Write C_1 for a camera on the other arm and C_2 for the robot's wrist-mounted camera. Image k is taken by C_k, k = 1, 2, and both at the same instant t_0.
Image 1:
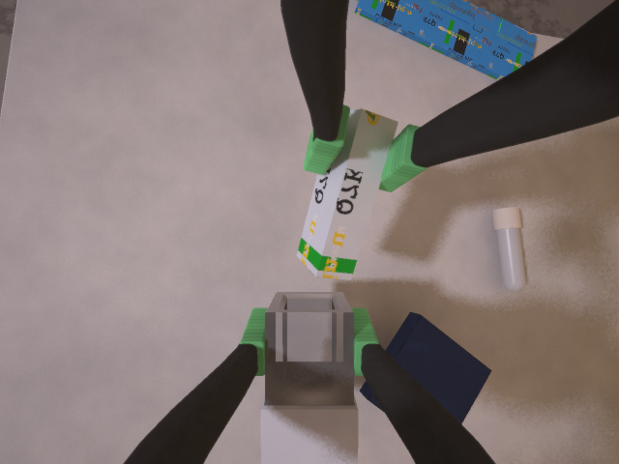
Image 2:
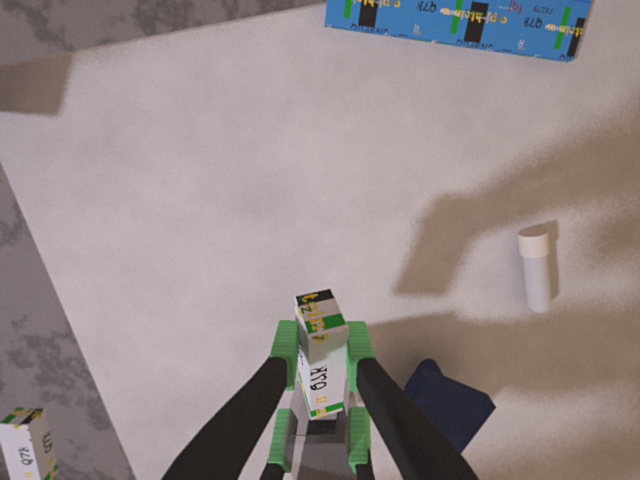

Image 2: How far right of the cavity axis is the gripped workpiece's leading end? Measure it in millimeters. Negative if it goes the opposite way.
3.8
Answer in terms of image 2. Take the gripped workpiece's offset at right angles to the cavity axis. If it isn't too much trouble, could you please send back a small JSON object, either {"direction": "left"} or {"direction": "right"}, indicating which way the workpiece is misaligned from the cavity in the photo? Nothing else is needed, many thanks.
{"direction": "right"}
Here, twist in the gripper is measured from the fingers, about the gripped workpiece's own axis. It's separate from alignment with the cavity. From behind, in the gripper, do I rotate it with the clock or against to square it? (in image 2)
with
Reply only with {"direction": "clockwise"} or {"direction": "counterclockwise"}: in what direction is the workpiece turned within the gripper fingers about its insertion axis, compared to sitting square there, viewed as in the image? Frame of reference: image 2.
{"direction": "counterclockwise"}
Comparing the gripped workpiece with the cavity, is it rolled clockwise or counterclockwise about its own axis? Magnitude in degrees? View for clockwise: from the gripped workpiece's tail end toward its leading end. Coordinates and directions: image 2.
Counterclockwise, 24°
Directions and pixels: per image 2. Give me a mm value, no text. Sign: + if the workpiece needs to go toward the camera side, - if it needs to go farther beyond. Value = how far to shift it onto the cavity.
-5.9
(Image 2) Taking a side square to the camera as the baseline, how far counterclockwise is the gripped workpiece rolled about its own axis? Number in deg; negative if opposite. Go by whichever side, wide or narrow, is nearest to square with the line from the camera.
17
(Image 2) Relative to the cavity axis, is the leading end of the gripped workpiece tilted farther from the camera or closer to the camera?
Farther
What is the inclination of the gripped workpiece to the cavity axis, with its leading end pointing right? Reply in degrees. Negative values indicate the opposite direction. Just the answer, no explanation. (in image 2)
-9
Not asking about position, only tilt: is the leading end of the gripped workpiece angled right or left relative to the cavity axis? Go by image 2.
Left
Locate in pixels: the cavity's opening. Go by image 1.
(309, 300)
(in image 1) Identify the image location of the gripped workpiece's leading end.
(322, 268)
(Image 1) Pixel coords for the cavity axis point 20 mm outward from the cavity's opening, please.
(309, 257)
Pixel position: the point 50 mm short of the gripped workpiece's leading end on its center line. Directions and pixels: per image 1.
(352, 158)
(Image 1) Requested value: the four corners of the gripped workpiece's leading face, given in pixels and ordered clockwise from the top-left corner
(297, 257), (327, 260), (349, 280), (316, 277)
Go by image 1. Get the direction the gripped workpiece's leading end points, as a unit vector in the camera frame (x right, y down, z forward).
[-0.25, 0.94, 0.21]
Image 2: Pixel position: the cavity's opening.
(317, 408)
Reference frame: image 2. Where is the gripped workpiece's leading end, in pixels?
(320, 394)
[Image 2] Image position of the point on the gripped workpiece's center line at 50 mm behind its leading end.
(320, 337)
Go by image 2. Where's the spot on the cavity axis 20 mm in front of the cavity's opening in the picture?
(309, 383)
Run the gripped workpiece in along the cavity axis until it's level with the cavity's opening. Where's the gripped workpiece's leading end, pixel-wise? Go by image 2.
(326, 414)
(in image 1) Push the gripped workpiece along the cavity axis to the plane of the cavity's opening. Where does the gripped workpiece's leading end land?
(322, 302)
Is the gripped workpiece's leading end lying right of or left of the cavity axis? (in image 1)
Right
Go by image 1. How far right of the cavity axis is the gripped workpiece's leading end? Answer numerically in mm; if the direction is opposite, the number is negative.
5.8
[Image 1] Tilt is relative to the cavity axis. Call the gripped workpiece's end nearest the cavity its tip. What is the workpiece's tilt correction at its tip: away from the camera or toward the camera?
The tip needs 12° toward the camera.
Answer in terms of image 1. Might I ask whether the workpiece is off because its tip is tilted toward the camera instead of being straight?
No
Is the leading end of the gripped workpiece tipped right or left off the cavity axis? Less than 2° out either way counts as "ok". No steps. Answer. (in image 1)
Left
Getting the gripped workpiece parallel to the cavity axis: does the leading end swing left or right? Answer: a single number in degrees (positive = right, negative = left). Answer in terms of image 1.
15
